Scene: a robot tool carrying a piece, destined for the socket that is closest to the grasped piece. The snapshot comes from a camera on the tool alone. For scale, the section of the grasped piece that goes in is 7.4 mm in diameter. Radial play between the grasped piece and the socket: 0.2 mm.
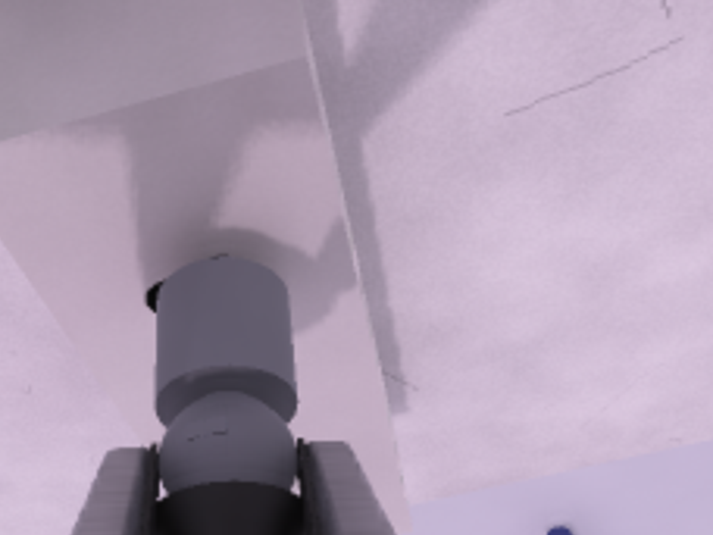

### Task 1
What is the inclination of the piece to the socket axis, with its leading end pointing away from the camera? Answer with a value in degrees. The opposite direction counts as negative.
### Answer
0

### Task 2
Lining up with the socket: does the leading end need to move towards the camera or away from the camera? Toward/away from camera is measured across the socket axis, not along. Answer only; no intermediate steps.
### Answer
away

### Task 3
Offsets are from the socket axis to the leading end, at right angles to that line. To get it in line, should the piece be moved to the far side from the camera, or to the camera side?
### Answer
To the far side from the camera, 5.0 mm.

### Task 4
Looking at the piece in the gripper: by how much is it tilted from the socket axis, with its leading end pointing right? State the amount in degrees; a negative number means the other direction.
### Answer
2

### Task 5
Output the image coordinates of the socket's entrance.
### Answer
(173, 298)

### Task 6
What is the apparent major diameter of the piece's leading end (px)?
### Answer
49 px

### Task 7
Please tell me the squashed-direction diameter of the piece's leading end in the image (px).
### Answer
33 px

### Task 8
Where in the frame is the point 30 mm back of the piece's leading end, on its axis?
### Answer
(228, 472)

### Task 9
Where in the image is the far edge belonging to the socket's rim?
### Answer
(175, 317)

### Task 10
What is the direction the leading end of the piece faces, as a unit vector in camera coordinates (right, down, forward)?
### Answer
[-0.02, -0.83, 0.55]

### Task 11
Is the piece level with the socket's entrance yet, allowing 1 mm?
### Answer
yes

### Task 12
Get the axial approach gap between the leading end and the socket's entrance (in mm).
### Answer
0.3 mm

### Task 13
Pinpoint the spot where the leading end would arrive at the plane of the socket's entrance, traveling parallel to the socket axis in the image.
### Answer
(221, 271)

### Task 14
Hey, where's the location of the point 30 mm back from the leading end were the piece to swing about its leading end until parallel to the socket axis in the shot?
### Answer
(236, 471)
